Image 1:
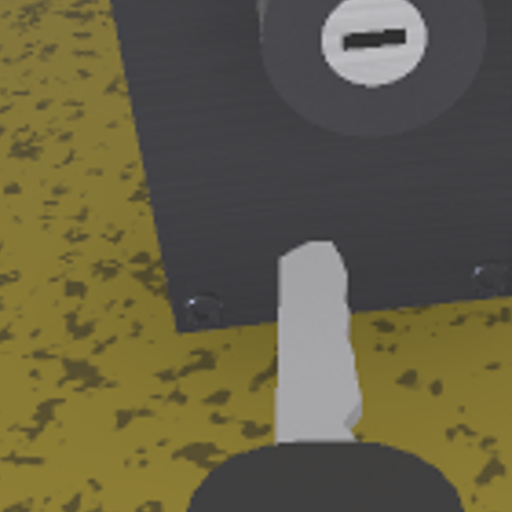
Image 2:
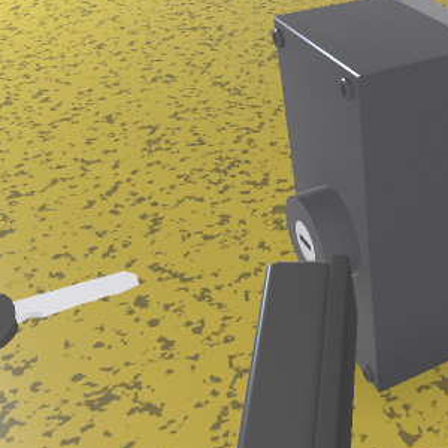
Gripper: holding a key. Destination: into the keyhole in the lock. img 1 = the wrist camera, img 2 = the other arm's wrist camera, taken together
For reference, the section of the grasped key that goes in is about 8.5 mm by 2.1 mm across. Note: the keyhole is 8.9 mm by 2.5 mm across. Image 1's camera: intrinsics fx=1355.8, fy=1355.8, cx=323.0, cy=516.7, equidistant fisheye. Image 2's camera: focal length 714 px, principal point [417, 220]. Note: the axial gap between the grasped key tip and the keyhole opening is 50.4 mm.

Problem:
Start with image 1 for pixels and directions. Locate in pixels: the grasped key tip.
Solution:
[320, 250]

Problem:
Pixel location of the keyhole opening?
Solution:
[374, 39]

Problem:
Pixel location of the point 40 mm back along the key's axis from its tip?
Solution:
[325, 506]

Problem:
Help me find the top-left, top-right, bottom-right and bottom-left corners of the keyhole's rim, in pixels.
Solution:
[341, 34], [405, 27], [406, 44], [342, 50]

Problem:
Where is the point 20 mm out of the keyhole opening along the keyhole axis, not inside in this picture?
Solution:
[389, 104]

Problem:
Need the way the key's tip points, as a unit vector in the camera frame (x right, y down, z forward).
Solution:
[-0.01, -0.70, 0.72]

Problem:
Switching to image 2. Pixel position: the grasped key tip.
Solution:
[137, 279]

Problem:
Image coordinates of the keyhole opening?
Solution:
[305, 242]

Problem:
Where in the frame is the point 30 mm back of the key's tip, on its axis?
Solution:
[28, 310]

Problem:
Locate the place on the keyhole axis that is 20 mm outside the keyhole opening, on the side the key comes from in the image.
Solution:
[245, 262]

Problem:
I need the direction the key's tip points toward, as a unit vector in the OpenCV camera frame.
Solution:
[0.88, -0.26, 0.40]

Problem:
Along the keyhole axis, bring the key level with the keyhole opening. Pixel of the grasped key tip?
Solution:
[292, 228]

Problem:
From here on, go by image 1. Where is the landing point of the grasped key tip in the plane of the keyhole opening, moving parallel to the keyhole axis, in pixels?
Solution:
[297, 51]

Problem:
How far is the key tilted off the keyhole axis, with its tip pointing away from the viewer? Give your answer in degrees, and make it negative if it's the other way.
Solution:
1

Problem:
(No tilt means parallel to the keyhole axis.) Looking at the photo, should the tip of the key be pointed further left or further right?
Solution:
It should be pointed further left.

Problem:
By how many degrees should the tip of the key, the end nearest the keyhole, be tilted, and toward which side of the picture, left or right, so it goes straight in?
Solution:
3° to the left

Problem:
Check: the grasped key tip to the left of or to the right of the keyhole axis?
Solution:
left

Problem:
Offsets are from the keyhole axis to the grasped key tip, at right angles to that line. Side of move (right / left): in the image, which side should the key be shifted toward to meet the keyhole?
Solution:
Right
